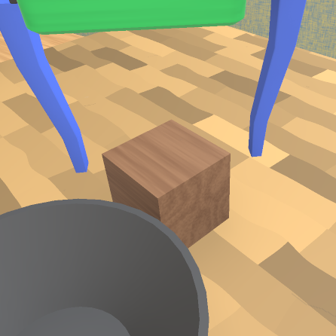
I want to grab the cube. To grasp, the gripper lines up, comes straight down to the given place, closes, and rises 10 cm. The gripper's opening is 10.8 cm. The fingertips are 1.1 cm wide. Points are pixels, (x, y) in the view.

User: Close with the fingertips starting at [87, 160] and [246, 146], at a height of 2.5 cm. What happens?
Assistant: It slips out as the fingers close.
